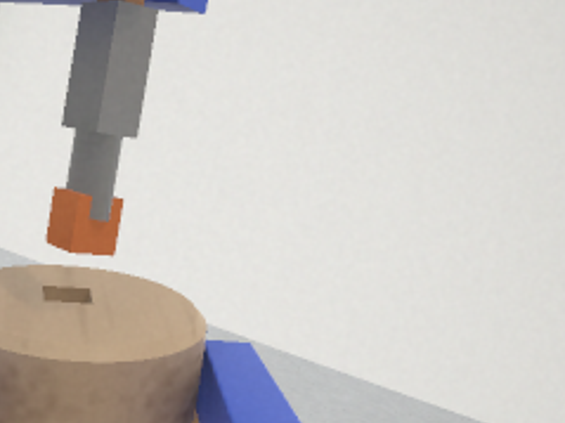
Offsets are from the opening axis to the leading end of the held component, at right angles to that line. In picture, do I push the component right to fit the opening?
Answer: No
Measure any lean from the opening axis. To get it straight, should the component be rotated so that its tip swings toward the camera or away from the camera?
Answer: Away from the camera
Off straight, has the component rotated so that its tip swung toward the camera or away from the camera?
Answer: Toward the camera
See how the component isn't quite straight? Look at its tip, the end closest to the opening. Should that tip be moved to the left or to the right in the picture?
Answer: Right
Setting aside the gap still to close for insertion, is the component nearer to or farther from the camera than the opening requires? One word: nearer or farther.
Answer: nearer
